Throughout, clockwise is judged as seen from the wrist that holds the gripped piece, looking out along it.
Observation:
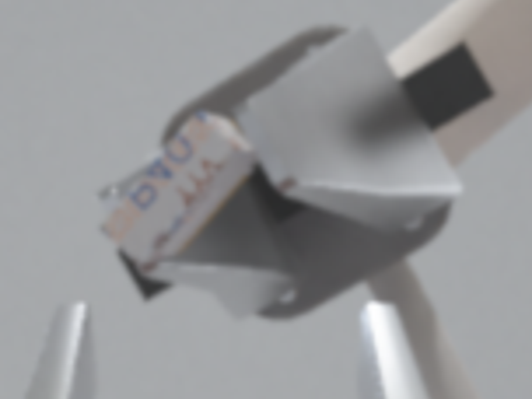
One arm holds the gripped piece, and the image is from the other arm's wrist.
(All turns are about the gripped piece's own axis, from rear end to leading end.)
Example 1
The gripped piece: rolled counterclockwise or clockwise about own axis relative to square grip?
Clockwise
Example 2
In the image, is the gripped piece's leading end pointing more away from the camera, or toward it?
Toward
